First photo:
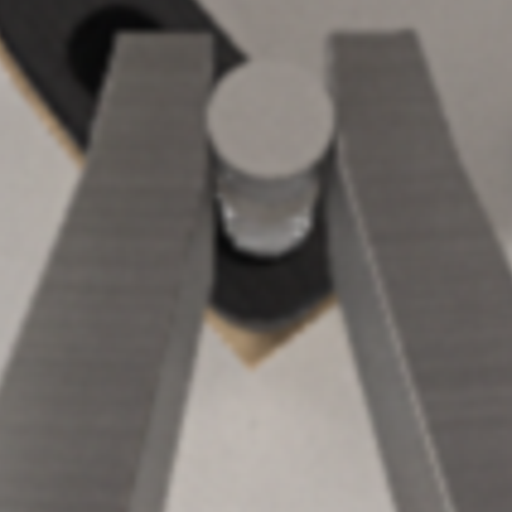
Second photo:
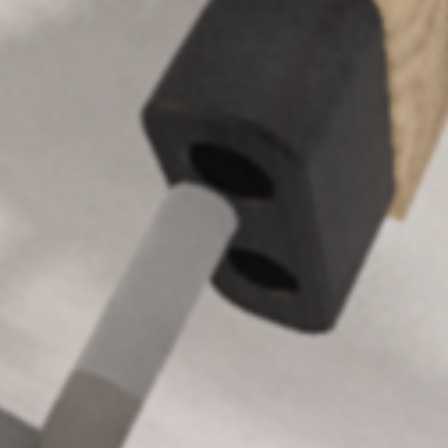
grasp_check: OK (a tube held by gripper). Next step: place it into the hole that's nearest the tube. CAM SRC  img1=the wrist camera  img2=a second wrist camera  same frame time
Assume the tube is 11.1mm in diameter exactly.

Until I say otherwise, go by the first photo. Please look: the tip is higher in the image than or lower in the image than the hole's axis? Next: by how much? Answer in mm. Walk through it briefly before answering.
Tip at (267, 215), hole at (256, 215)
Gap along the axis ≈ 7.0 mm
Pushed straight in, it lands at (266, 222)
Its miss has a component of 6.3 px down in the image
Scale that way ≈ 6.87 px/mm
Offset = 6.3 / 6.87 = 0.9 mm
Answer: Lower, 0.9 mm
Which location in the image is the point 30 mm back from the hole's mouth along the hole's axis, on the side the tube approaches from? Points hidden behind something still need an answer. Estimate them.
(257, 181)
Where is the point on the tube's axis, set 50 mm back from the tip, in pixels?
(269, 145)
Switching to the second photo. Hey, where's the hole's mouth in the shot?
(229, 174)
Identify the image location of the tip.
(204, 204)
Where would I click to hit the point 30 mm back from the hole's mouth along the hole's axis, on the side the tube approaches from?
(139, 342)
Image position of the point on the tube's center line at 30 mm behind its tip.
(111, 381)
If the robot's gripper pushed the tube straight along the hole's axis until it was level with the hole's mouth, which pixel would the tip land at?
(224, 167)
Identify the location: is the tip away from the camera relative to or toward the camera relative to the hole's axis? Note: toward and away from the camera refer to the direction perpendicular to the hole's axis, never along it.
Toward
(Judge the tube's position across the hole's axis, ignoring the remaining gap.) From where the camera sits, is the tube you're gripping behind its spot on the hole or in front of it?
In front
